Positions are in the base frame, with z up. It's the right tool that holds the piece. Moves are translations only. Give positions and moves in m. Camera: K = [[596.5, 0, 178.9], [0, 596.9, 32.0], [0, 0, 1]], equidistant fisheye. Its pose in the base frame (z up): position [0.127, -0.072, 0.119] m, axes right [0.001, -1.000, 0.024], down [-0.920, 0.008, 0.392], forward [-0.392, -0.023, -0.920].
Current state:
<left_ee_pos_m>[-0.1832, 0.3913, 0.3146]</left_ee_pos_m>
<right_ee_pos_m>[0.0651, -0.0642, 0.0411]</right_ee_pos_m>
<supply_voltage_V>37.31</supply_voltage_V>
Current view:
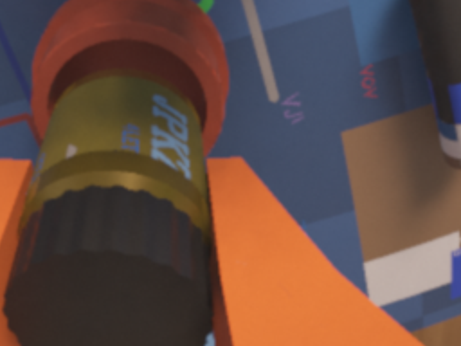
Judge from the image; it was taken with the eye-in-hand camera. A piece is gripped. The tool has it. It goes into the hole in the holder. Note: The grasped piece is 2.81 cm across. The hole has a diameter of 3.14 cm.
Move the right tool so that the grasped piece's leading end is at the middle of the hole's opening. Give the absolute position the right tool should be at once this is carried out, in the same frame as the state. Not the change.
[0.0657, -0.0642, 0.0355]
